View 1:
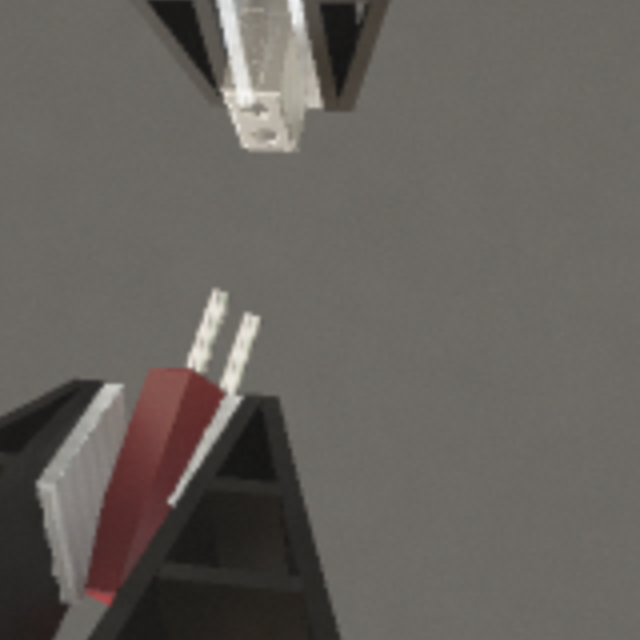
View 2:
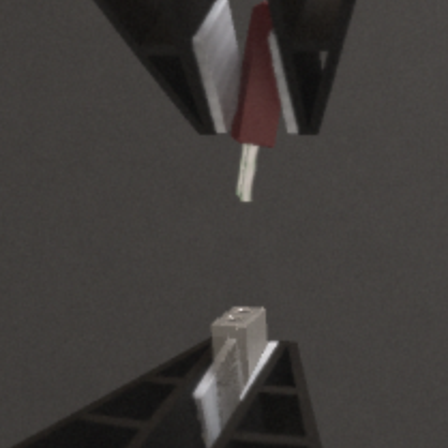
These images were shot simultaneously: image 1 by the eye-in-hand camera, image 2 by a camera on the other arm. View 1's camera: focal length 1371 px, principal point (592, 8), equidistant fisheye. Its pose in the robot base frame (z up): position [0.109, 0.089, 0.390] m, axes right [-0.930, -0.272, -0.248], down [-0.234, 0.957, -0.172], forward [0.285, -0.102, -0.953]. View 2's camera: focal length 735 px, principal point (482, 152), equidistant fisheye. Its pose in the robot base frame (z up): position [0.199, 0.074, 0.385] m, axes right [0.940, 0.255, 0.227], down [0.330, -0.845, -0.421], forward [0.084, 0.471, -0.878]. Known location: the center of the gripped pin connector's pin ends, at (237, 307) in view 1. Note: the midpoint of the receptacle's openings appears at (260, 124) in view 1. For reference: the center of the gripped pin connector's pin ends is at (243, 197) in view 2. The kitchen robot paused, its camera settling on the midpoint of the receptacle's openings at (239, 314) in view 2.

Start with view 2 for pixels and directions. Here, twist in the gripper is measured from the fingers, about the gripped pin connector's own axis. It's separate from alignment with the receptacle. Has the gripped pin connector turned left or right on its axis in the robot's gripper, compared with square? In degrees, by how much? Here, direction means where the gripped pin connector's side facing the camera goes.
right, 28°
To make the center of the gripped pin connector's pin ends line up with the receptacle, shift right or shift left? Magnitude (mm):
left, 1.6 mm
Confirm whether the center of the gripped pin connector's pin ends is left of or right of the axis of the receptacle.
right
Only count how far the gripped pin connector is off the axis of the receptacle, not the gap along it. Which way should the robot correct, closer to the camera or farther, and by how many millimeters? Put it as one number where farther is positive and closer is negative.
-4.1 mm
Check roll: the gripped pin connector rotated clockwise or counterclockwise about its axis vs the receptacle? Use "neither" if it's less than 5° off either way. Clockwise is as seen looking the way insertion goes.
counterclockwise
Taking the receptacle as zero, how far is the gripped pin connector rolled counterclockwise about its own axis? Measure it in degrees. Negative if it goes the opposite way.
28
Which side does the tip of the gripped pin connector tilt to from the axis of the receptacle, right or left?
left
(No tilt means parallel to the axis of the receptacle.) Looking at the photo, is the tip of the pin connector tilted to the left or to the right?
To the left.
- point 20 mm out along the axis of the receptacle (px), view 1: (227, 291)
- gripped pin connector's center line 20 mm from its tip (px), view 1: (175, 487)
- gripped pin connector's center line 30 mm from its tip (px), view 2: (271, 24)
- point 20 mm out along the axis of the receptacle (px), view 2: (234, 197)
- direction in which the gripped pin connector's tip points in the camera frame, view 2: [-0.17, 0.98, 0.03]
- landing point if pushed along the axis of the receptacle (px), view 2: (247, 308)
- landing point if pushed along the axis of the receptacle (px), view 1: (267, 146)
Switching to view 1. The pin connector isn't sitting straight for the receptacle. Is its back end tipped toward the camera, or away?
Away
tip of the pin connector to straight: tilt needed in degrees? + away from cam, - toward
+4°
